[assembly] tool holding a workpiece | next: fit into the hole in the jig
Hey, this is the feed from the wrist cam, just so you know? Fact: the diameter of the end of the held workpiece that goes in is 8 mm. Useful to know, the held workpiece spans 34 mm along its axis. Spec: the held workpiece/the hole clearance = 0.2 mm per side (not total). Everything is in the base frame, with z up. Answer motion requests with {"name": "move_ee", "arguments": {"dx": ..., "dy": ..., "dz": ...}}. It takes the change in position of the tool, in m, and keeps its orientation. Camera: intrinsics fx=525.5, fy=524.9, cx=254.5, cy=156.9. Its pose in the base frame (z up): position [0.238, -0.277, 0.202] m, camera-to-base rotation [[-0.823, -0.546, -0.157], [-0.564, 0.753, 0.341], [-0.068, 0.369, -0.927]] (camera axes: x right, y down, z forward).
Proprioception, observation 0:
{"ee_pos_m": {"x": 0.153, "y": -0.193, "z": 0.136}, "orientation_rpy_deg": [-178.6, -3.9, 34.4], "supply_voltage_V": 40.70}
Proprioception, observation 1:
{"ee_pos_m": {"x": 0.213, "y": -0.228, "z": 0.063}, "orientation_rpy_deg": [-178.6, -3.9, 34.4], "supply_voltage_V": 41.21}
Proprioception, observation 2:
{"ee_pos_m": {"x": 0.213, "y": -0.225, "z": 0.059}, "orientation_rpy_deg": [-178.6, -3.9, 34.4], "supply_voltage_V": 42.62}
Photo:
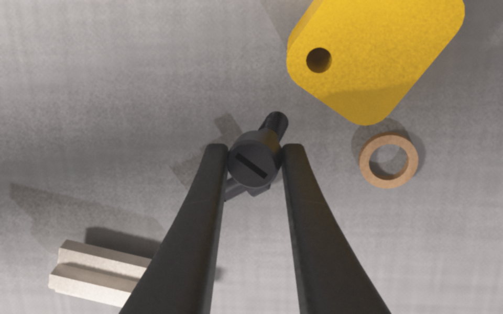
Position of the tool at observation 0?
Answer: {"x": 0.153, "y": -0.193, "z": 0.136}
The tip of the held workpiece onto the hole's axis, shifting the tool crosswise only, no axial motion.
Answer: {"name": "move_ee", "arguments": {"dx": 0.001, "dy": -0.024, "dz": 0.000}}
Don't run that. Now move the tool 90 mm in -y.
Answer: {"name": "move_ee", "arguments": {"dx": 0.000, "dy": -0.090, "dz": 0.000}}
